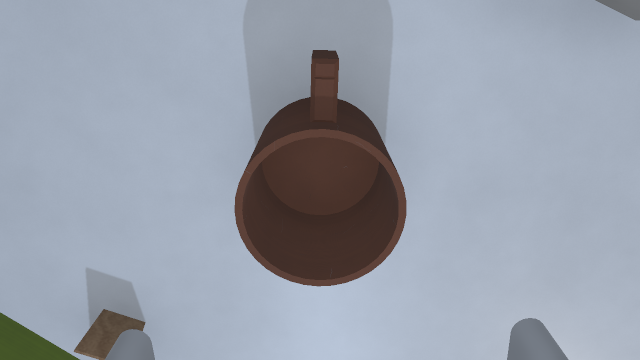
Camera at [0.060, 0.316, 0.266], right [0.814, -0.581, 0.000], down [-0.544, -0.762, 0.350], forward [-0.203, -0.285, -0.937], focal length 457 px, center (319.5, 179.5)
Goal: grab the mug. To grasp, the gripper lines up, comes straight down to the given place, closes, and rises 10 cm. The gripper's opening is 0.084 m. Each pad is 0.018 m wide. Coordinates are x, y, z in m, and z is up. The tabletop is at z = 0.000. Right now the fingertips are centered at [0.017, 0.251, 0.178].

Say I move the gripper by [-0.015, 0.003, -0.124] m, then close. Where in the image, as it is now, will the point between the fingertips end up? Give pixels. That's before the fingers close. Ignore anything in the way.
[297, 187]

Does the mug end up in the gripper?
No
